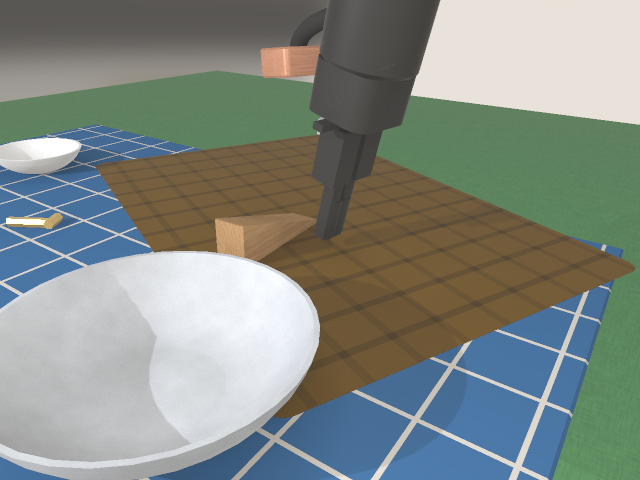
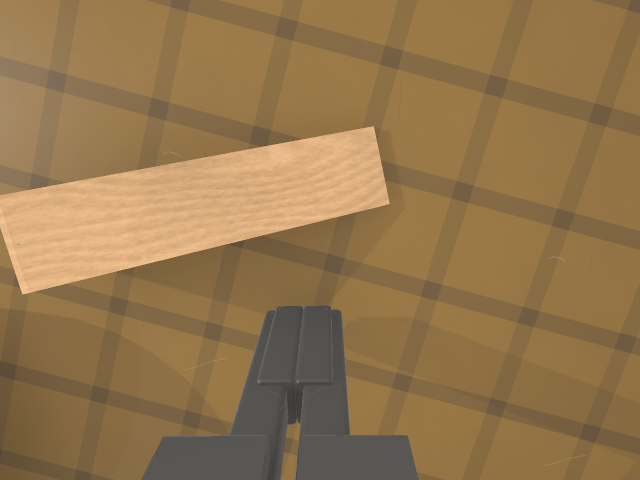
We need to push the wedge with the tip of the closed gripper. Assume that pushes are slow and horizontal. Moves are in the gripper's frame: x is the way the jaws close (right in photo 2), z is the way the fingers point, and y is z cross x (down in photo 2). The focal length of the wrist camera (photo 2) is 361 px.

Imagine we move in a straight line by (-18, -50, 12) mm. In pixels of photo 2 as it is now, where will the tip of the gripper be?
(248, 181)

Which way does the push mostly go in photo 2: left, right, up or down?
up

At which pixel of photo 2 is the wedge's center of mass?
(178, 211)

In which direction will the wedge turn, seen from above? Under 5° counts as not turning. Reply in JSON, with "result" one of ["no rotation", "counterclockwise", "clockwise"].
{"result": "counterclockwise"}

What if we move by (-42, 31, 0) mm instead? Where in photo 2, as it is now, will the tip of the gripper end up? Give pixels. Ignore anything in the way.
(201, 392)

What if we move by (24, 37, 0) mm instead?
(368, 404)

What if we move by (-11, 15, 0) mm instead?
(276, 358)

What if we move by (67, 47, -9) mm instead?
(484, 441)
